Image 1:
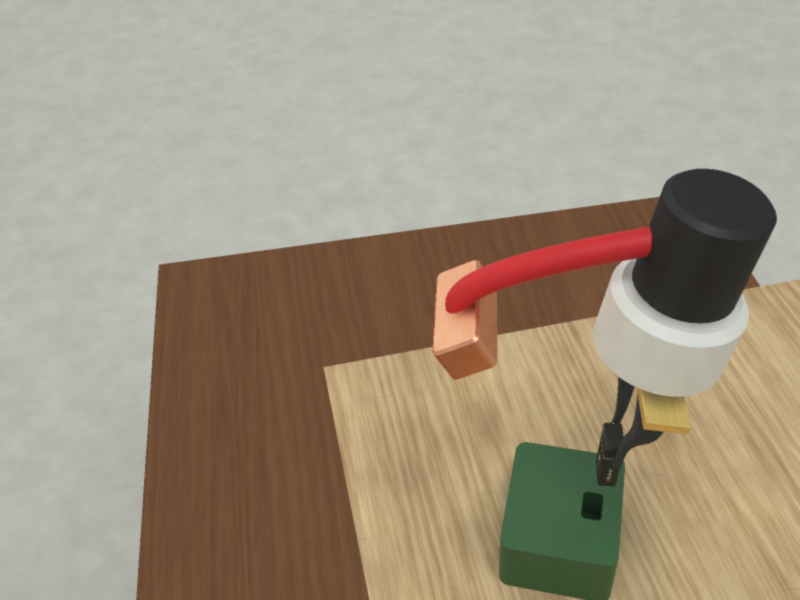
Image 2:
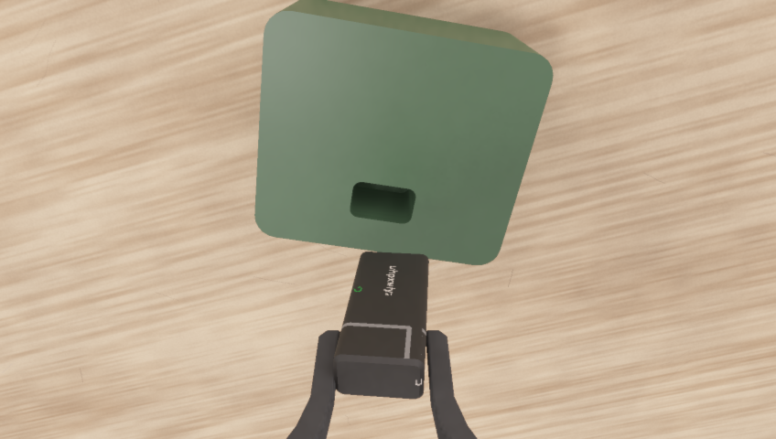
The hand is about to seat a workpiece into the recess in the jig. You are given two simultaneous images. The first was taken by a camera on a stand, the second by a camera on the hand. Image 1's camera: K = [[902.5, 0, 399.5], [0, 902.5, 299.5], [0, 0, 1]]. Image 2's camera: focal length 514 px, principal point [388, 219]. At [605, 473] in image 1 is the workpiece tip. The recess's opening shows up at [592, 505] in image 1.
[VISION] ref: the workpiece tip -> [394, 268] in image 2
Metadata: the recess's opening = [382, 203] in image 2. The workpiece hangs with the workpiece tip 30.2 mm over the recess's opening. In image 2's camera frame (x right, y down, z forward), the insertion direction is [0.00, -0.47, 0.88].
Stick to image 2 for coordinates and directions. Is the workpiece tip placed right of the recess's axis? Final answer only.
Yes
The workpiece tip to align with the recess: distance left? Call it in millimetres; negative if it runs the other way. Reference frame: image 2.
3.6
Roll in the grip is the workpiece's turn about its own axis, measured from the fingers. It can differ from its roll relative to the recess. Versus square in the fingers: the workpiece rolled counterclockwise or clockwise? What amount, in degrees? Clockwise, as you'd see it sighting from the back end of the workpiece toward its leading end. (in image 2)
0.0 degrees
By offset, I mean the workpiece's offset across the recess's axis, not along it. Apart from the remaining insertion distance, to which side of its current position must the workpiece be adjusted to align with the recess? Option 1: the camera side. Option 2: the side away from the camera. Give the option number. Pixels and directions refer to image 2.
1
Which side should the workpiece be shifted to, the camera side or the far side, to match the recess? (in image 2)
The camera side, 5.6 mm.
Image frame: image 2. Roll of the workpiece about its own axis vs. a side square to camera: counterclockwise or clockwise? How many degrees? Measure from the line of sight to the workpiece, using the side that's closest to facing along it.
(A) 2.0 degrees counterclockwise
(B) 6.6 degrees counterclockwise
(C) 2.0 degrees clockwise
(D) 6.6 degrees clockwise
B
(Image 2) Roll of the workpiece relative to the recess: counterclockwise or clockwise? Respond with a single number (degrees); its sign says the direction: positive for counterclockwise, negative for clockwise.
9.3
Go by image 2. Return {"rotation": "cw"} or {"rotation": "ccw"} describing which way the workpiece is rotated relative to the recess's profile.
{"rotation": "ccw"}
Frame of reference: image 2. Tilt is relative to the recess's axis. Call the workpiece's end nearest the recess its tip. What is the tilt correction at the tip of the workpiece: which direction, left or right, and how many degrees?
Left, 5.2°
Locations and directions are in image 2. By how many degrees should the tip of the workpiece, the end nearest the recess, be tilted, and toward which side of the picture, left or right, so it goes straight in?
5.2° to the left
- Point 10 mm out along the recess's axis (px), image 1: [593, 496]
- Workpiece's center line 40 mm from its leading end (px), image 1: [613, 437]
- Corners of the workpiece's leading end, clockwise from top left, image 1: [596, 461], [612, 461], [614, 485], [598, 485]
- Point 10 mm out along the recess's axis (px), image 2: [382, 217]
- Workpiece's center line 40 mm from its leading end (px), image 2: [379, 371]
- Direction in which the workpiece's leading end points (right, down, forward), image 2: [0.09, -0.47, 0.88]
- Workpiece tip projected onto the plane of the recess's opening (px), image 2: [393, 218]
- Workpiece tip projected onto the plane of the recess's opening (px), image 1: [600, 501]
